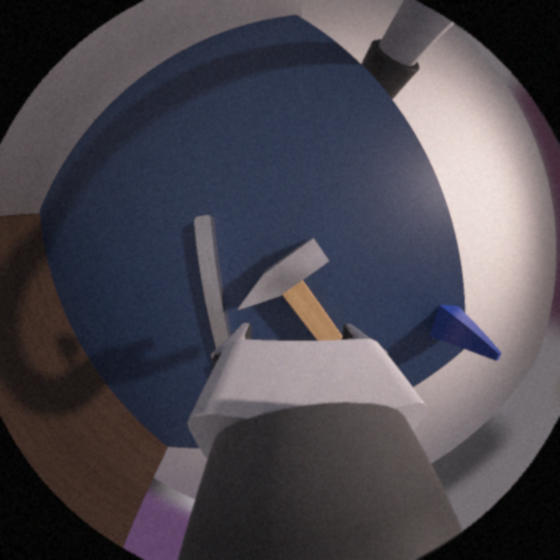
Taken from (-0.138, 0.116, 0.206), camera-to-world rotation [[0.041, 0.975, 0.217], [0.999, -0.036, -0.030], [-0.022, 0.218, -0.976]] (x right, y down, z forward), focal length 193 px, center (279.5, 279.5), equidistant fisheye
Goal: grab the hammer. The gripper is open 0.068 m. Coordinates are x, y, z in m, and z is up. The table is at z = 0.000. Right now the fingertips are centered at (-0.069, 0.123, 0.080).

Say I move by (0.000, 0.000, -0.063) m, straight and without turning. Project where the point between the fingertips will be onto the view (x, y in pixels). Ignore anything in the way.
(293, 304)

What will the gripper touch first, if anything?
The hammer
